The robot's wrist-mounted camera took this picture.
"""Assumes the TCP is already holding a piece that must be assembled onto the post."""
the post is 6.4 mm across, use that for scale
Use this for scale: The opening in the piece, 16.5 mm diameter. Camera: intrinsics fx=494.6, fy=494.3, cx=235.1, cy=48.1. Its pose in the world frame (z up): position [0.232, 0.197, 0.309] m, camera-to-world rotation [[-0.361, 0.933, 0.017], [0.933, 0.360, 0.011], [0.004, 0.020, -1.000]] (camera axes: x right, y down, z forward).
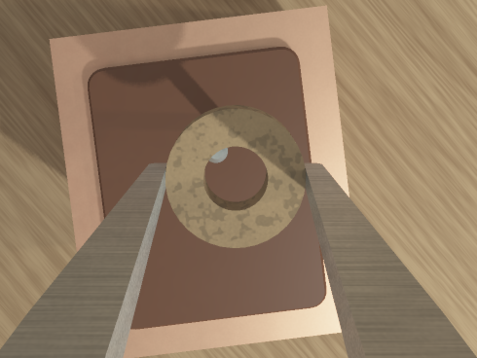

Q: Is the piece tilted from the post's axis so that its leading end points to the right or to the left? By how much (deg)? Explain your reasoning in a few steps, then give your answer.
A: Leading end at (235, 171)
10 mm back along its center line: (235, 182)
If it were straight, that would be at (235, 182)
The difference has a component of 0.2 px to the right
At about 4.05 px/mm, that's 0.2 / 4.05 = 0.0 mm
Its back end leans asin(0.0 / 10) = 0° that way
So: 0°

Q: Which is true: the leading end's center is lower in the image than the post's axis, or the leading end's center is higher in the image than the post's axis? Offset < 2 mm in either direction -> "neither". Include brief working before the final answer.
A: Leading end at (235, 171), post at (215, 152)
Gap along the axis ≈ 0.3 mm
Pushed straight on, it lands at (235, 171)
Its miss has a component of 18.8 px toward the bottom of the picture
Scale that way ≈ 3.72 px/mm
Offset = 18.8 / 3.72 = 5.1 mm
So: lower

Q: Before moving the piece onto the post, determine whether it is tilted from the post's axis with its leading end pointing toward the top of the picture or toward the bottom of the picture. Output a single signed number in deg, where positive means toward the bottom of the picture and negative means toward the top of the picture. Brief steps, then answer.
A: Leading end at (235, 171)
10 mm back along its center line: (235, 182)
If it were straight, that would be at (235, 182)
The difference has a component of 0.3 px toward the bottom of the picture
At about 4.03 px/mm, that's 0.3 / 4.03 = 0.1 mm
Its back end leans asin(0.1 / 10) = 1° that way, so its leading end points toward the top of the picture
So: -1

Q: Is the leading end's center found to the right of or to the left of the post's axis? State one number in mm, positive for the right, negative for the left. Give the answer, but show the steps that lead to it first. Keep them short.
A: Leading end at (235, 171), post at (215, 152)
Gap along the axis ≈ 0.3 mm
Pushed straight on, it lands at (235, 171)
Its miss has a component of 19.6 px to the right
Scale that way ≈ 3.74 px/mm
Offset = 19.6 / 3.74 = 5.2 mm
So: 5.2

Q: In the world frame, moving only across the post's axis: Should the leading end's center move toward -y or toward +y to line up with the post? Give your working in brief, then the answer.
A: Move to the right ≈ -5.3 mm, along [-0.36, 0.93, 0.00]
Move toward the bottom of the picture ≈ -5.1 mm, along [0.93, 0.36, 0.00]
y: -5.3 × 0.93 + -5.1 × 0.36 = -6.8 mm
So: -y

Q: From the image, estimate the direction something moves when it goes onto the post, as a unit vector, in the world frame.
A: [0.00, 0.00, -1.00]

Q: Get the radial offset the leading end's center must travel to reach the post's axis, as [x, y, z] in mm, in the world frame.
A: [-2.8, -6.7, 0.0]

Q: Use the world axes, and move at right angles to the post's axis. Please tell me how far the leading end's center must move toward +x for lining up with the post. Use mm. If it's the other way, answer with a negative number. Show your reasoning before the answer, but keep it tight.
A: Move to the right ≈ -5.3 mm, along [-0.36, 0.93, 0.00]
Move toward the bottom of the picture ≈ -5.1 mm, along [0.93, 0.36, 0.00]
x: -5.3 × -0.36 + -5.1 × 0.93 = -2.8 mm
So: -2.8
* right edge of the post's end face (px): (222, 152)
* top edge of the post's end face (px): (215, 145)
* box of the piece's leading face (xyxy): [168, 105, 301, 237]
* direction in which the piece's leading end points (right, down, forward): [-0.01, -0.03, 1.00]
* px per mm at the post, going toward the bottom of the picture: 3.7
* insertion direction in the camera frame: [0.00, -0.02, 1.00]
